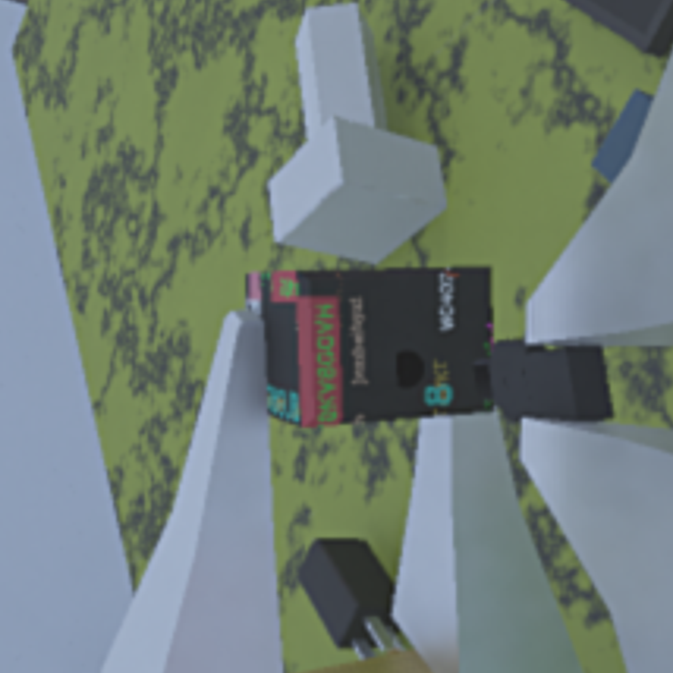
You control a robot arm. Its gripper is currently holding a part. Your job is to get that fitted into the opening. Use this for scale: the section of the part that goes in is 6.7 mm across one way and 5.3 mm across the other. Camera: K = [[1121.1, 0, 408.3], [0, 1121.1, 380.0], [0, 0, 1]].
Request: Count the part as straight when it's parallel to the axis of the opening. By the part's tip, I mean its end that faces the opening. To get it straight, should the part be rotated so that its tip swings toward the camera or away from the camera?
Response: Toward the camera
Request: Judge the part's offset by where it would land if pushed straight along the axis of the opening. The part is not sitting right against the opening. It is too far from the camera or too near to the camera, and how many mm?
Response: Too far from the camera, by 2.1 mm.
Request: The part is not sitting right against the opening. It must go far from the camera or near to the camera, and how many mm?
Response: Near to the camera, by 2.1 mm.
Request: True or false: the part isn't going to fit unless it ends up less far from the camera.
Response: True
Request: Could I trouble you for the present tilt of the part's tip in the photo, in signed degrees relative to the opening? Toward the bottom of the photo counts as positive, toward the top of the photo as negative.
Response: +1.9°
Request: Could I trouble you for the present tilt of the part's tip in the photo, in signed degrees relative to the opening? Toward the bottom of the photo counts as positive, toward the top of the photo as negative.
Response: +1.9°
